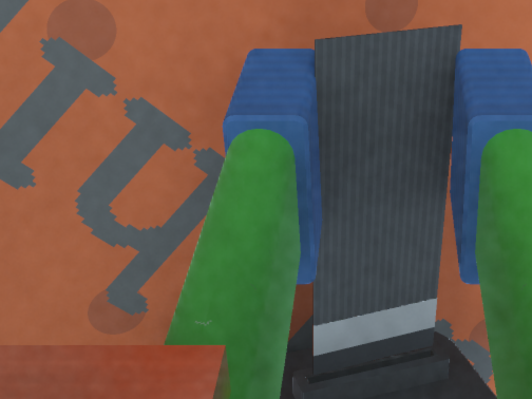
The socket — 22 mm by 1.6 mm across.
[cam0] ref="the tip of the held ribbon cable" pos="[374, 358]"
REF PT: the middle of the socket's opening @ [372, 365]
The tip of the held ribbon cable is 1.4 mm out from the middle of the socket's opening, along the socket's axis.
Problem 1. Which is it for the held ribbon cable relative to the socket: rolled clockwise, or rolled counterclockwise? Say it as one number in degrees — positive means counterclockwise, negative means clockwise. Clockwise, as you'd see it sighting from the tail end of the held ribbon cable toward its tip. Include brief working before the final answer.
Across its tip, its midline runs from [314, 373] to [430, 344]
Matched to the socket, that would run from [314, 373] to [430, 344]
So it's rolled about 0°
So: 0

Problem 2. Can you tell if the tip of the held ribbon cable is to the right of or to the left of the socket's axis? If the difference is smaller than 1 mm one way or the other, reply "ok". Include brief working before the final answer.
Tip at [374, 358], socket at [372, 365]
Gap along the axis ≈ 1.4 mm
Pushed straight in, it lands at [373, 365]
Its miss has a component of 1.0 px right
Scale that way ≈ 6.08 px/mm
Offset = 1.0 / 6.08 = 0.2 mm
So: ok

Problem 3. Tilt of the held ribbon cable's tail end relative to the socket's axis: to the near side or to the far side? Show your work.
If it were straight, the held ribbon cable would be seen about 52° from end-on
It's seen about 48° from end-on
Its tail end leans 52 - 48 = 4° to the near side, so its tip points to the far side
So: near side

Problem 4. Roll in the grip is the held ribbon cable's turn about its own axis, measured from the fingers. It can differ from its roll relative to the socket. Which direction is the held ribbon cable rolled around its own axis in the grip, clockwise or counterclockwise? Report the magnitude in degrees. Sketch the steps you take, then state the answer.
Across its tip, its midline runs from [314, 373] to [430, 344]
Square in the fingers, that would run from [311, 356] to [436, 361]
So it's rolled about 22° counterclockwise
So: counterclockwise, 22°

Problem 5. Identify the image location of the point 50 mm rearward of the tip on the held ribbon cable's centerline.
[388, 78]

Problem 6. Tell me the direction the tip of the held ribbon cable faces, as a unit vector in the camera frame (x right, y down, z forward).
[-0.05, 0.88, 0.48]
